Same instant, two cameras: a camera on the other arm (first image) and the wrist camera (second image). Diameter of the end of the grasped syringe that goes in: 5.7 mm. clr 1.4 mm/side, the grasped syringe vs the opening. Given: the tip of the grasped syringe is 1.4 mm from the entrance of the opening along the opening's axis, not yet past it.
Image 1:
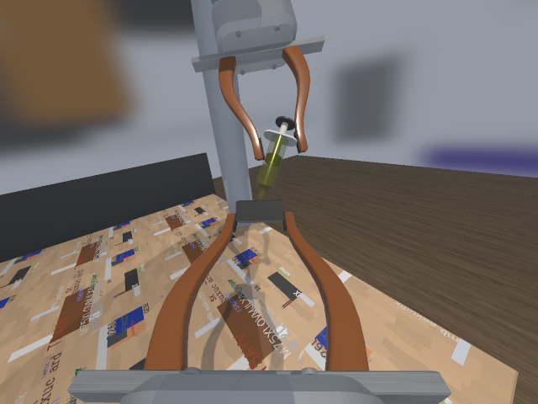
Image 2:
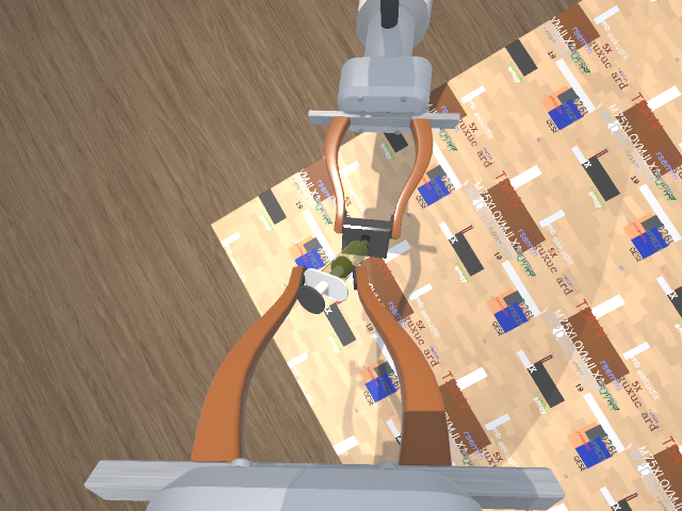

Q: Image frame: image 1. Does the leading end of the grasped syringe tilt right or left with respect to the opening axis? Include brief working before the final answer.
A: Leading end at (259, 200)
50 mm back along its center line: (277, 146)
If it were straight, that would be at (258, 144)
The difference has a component of 19.0 px right
At about 1.15 px/mm, that's 19.0 / 1.15 = 16.5 mm
Its back end leans asin(16.5 / 50) = 19° that way, so its leading end points left
Final answer: Left
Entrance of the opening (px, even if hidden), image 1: (259, 201)
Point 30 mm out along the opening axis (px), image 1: (258, 166)
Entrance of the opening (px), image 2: (365, 239)
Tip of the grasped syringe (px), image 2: (365, 242)
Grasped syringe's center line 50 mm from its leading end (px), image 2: (332, 277)
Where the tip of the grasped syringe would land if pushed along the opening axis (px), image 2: (365, 241)
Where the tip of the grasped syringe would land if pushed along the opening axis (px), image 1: (259, 202)

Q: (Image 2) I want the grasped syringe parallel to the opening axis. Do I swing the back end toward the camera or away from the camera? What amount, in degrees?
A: Toward, 2 deg
